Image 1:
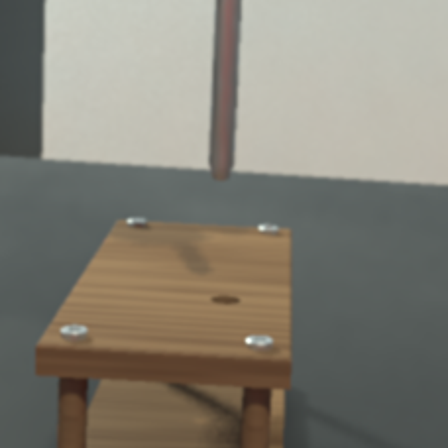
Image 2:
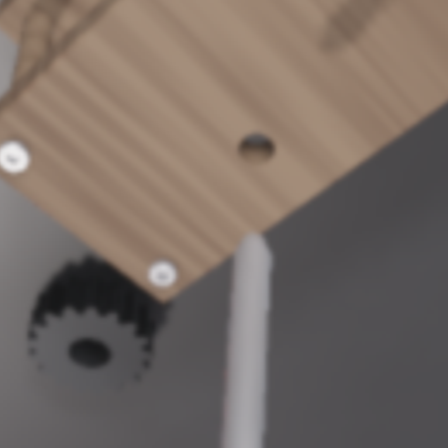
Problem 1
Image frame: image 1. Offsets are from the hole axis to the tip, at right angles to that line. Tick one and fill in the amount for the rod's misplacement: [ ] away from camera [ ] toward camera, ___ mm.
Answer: Away from camera, 1.4 mm

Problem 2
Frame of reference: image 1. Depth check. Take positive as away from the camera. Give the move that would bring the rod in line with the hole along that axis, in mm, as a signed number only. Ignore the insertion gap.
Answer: -1.4

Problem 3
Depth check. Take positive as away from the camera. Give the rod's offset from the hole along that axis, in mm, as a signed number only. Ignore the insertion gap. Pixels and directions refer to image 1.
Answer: +1.4

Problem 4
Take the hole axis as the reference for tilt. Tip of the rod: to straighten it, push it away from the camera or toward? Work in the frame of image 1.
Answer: Toward

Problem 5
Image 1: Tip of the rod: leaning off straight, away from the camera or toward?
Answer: Away

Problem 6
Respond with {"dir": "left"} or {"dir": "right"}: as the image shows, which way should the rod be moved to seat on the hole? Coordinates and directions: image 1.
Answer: {"dir": "right"}
